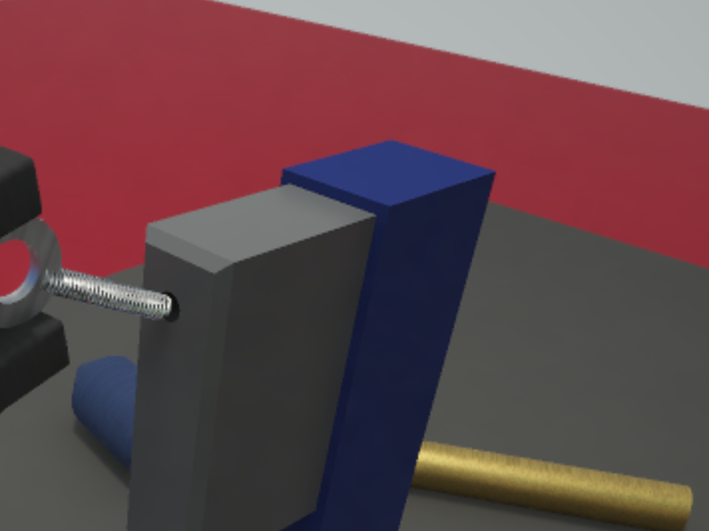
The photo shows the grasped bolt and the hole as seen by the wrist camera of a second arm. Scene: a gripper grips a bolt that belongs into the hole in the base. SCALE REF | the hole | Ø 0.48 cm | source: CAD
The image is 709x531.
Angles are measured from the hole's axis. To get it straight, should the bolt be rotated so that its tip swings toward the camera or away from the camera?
Toward the camera
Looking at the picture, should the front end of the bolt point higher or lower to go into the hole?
higher
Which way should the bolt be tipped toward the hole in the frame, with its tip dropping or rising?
rising
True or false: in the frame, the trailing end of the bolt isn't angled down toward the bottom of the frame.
True
